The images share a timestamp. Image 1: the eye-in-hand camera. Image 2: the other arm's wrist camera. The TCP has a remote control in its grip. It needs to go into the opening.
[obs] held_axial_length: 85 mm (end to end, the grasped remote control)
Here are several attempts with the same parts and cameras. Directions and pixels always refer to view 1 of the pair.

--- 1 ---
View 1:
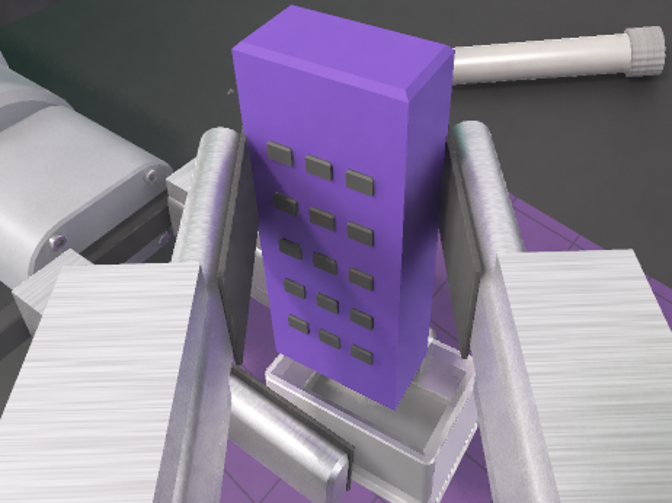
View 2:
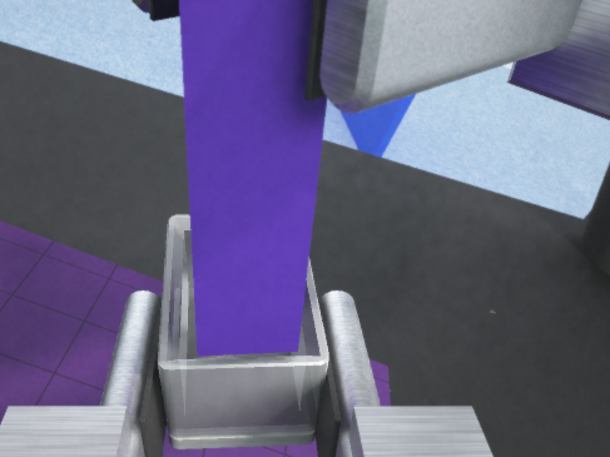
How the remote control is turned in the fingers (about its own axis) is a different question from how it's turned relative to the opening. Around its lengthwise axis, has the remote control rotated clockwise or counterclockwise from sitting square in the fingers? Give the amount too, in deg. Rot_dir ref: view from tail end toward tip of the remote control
31 degrees clockwise
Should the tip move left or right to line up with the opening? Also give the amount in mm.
5.2 mm right
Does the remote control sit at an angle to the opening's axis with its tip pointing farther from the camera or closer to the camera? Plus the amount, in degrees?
2 degrees farther
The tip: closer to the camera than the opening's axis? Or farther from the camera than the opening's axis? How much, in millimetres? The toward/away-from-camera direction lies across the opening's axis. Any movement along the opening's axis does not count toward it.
3.5 mm farther
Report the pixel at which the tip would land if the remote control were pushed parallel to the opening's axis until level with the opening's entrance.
[351, 357]

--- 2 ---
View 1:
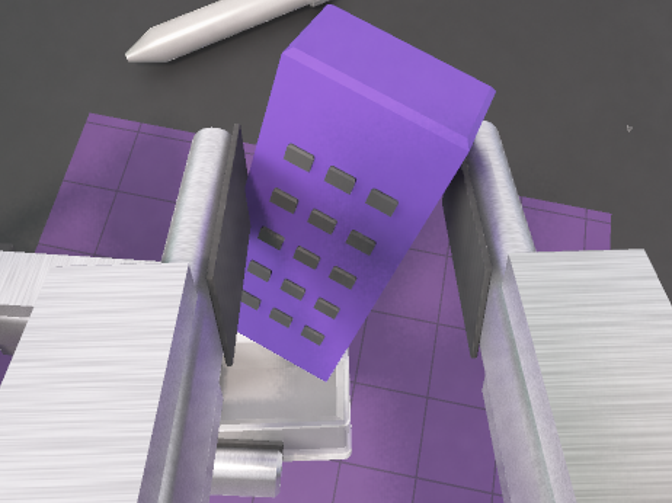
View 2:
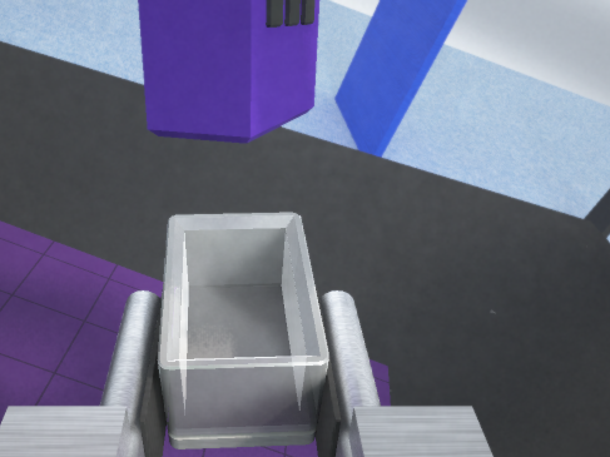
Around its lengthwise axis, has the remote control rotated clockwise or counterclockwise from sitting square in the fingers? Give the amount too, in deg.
25 degrees clockwise
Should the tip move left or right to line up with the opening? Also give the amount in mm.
6.4 mm left
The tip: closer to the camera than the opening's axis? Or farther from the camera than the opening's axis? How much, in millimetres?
1.9 mm closer
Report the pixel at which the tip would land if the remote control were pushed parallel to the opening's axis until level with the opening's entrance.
[292, 375]

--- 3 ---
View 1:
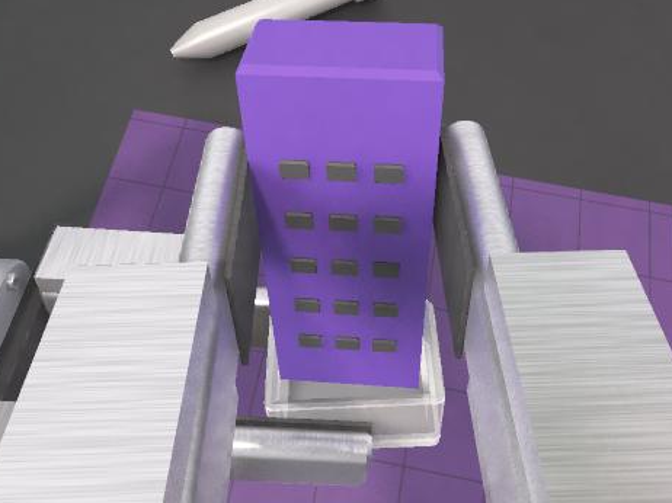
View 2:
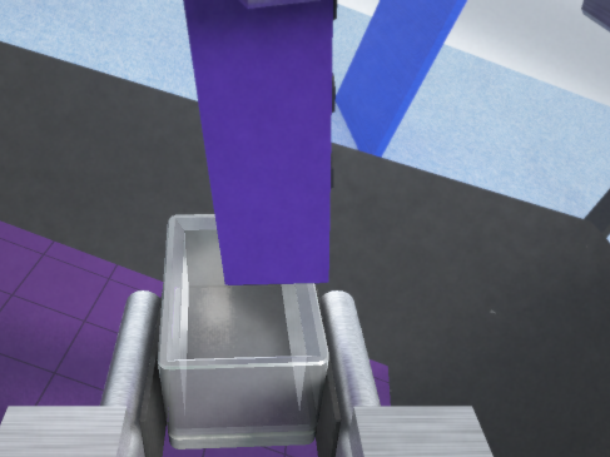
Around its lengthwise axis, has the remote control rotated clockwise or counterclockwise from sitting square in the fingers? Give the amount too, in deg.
6 degrees clockwise
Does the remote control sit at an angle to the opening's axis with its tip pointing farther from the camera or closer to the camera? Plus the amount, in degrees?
6 degrees closer
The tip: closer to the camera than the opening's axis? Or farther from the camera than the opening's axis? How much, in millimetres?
7.3 mm closer
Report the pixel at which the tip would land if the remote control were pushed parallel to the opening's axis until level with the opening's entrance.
[353, 378]

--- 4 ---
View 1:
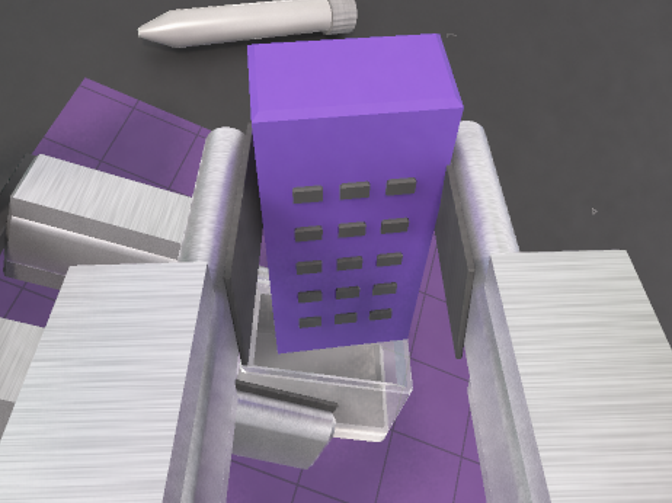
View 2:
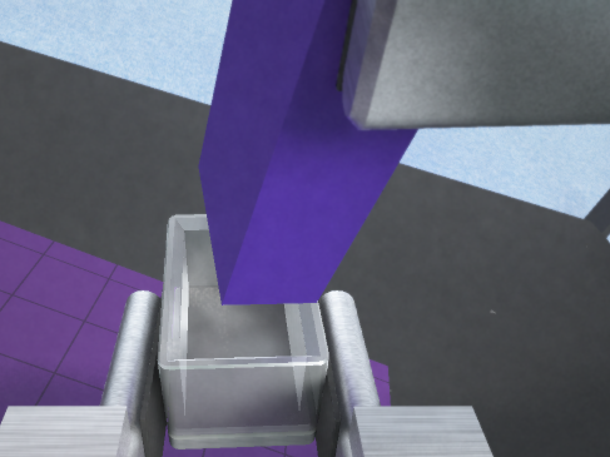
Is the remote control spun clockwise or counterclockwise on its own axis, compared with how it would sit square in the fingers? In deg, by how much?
6 degrees counterclockwise
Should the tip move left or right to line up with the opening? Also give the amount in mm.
0.9 mm left
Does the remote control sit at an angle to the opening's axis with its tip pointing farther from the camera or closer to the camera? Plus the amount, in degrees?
15 degrees farther
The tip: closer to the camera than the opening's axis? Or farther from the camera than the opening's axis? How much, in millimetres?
2.4 mm closer
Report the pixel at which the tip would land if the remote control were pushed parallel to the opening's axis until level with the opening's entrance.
[328, 341]

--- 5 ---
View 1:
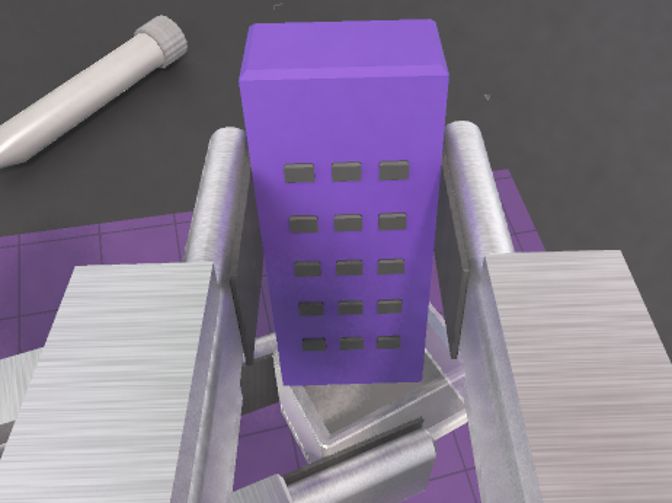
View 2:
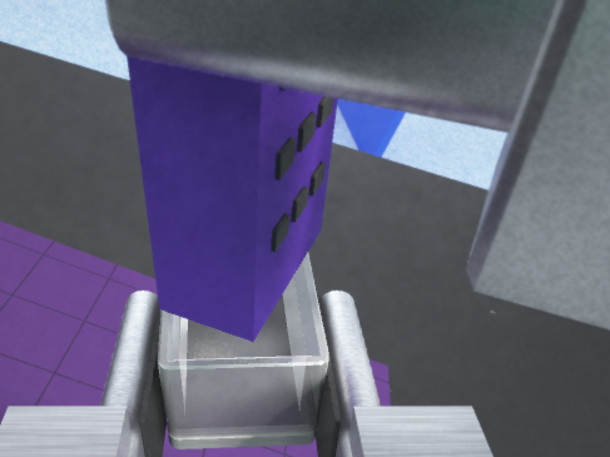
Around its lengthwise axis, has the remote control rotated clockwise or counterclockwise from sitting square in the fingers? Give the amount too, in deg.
0 degrees
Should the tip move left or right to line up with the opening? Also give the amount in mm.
5.7 mm right
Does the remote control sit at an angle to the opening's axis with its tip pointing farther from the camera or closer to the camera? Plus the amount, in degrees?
0 degrees
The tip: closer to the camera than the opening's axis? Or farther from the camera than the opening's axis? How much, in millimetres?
4.4 mm closer
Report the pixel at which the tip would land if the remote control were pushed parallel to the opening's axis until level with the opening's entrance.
[352, 374]
